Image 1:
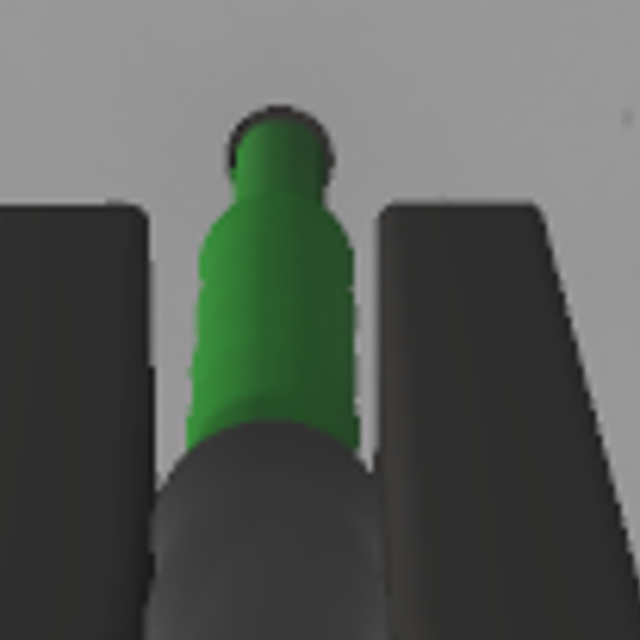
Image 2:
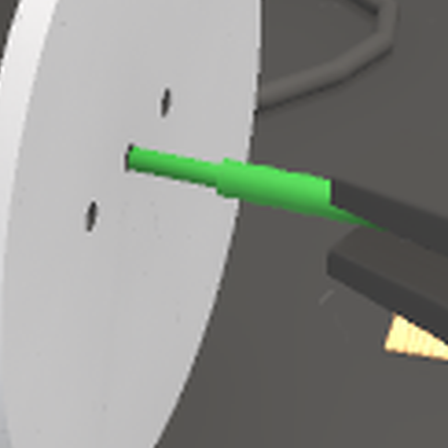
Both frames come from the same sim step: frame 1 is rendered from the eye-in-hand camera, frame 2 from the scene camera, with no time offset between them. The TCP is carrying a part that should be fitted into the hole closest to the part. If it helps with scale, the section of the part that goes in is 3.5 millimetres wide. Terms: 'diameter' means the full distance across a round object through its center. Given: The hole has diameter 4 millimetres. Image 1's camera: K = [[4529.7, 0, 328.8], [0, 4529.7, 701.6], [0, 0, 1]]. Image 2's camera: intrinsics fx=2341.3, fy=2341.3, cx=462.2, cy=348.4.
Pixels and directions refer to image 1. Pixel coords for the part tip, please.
x=279, y=162

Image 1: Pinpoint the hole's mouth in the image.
x=280, y=159

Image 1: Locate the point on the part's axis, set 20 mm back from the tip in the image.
x=276, y=317

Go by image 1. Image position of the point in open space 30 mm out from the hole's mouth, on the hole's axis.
x=286, y=373

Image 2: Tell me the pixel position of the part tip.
x=132, y=158

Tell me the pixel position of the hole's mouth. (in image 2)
x=129, y=158

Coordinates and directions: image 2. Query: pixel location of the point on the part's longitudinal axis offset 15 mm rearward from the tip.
x=229, y=178

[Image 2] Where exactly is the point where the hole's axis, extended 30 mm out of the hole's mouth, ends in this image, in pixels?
x=327, y=197

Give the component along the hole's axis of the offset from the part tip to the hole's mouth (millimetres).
0.5

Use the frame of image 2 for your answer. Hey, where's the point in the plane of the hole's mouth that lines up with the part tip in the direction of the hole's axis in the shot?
x=129, y=158

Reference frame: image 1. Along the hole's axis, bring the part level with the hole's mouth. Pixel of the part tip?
x=279, y=159

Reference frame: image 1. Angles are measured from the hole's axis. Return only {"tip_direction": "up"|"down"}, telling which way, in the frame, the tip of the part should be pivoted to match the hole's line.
{"tip_direction": "down"}

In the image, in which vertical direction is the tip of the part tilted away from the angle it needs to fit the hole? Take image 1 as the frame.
Up

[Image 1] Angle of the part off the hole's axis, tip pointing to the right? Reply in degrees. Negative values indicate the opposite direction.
1
